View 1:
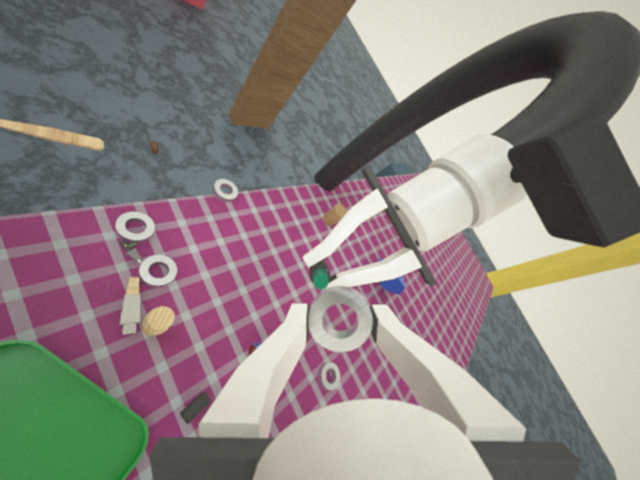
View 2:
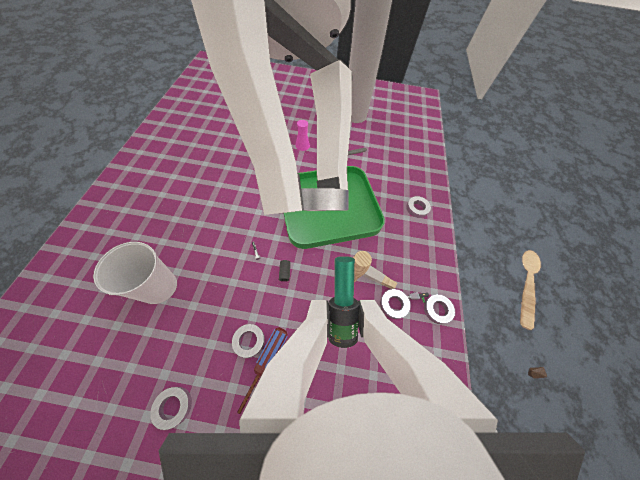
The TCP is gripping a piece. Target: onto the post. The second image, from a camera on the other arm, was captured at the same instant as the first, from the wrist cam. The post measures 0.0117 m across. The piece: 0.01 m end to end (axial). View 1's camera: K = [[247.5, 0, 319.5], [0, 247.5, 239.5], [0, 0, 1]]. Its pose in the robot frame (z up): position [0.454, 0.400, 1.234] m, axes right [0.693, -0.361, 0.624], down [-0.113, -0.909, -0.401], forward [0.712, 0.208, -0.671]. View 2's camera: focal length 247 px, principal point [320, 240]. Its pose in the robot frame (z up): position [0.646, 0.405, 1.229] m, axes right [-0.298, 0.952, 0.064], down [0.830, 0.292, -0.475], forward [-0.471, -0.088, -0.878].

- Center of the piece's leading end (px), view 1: [339, 314]
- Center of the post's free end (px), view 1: [321, 282]
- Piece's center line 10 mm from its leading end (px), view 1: [340, 321]
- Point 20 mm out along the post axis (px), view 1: [321, 288]
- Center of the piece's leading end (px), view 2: [313, 210]
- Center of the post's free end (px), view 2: [344, 259]
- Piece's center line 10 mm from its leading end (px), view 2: [313, 191]
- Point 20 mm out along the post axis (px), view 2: [345, 225]
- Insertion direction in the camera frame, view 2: [0.00, 0.97, 0.23]
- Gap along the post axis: 29 mm
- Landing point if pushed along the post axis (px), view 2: [313, 260]
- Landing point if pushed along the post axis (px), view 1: [335, 300]
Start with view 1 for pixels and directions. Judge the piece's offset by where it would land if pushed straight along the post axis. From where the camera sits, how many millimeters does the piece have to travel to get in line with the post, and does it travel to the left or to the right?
8 mm, to the left
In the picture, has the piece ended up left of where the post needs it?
No
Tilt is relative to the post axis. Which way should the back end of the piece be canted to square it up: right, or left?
It should be canted right.
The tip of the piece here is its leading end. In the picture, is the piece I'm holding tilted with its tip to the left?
No
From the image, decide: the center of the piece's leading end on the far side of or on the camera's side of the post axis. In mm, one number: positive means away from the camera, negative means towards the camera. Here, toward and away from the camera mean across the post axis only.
16
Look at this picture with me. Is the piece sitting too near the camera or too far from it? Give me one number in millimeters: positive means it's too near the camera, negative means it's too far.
-16 mm
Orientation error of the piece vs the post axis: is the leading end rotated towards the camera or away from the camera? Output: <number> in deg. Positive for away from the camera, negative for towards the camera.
-1
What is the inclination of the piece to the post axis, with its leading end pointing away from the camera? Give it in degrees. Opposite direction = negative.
-1
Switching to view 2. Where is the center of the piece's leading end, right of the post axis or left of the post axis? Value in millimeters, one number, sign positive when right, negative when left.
-18
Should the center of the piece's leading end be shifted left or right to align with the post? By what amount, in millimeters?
Right, 18 mm
